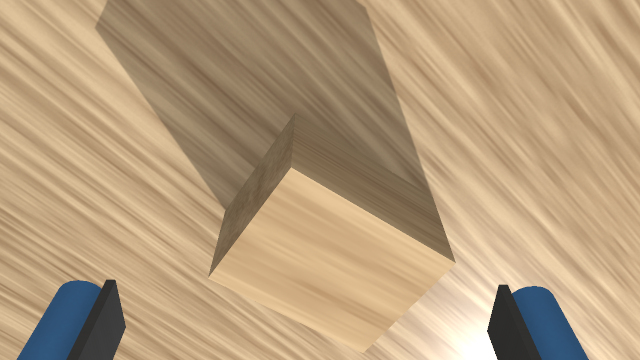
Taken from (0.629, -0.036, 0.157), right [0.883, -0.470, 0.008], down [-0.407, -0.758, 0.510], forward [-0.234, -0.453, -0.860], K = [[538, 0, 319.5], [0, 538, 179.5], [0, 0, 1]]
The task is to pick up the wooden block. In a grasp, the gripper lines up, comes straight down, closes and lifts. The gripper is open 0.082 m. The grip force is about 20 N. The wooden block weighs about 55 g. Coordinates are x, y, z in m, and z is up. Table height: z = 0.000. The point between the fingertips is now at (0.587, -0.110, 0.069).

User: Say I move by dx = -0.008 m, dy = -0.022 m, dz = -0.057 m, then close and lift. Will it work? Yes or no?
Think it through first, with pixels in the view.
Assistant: Open fingertips: (195, 234) and (441, 238)
Their height above the table: 0.012 m
Way in: clear.
The fingers overlap it by 0.024 m from their tips.
Width at the pads: 0.070 m
Once gripped, the pads press on it about 15° from head-on.
Weight: about 55 g
Center of mass: (329, 234), 0.006 m horizontally from the middle of where it's gripped
The pads can hold that.
Answer: Yes
